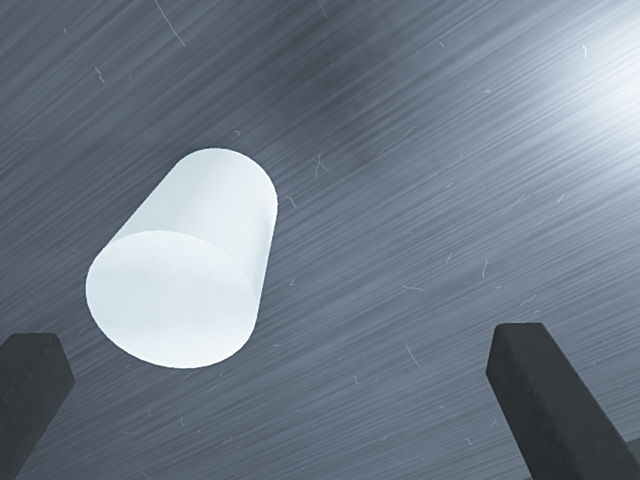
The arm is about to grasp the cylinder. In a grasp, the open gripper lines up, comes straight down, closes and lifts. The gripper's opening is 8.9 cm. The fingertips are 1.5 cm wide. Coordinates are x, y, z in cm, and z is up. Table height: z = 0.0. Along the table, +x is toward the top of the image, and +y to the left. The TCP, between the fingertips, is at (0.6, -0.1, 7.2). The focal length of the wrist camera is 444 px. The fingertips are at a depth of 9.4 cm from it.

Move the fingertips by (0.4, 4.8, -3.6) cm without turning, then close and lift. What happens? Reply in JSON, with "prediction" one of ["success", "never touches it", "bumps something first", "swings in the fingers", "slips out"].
{"prediction": "success"}

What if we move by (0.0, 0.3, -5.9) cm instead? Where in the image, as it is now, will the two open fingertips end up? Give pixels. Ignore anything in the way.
(148, 231) and (419, 224)

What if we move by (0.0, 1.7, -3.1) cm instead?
(61, 277) and (386, 270)
